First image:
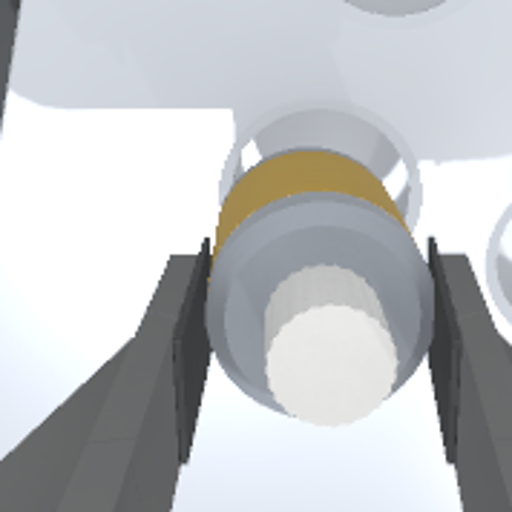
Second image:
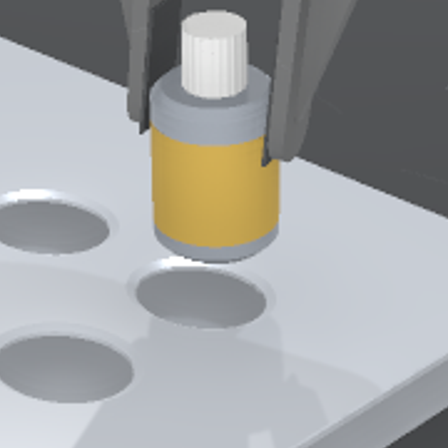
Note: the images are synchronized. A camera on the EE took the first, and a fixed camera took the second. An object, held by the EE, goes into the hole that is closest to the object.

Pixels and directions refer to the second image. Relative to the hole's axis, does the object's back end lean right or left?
left

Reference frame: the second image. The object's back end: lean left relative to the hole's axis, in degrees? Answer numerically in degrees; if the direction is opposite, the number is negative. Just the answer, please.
6.0

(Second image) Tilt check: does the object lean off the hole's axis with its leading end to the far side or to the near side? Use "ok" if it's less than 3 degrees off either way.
far side

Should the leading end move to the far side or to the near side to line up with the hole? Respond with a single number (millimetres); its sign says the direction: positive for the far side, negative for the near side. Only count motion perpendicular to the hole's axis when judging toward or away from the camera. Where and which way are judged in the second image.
0.1
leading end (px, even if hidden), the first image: (307, 232)
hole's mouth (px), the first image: (320, 196)
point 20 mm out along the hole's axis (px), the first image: (319, 251)
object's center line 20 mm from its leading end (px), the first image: (315, 279)
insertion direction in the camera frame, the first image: [0.00, -0.35, 0.94]
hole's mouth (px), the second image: (201, 292)
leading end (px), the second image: (216, 236)
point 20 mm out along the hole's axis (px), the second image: (211, 200)
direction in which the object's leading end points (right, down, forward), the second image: [0.03, 0.87, 0.49]
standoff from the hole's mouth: 12.4 mm
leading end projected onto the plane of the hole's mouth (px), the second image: (210, 293)
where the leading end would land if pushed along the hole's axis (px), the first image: (308, 200)
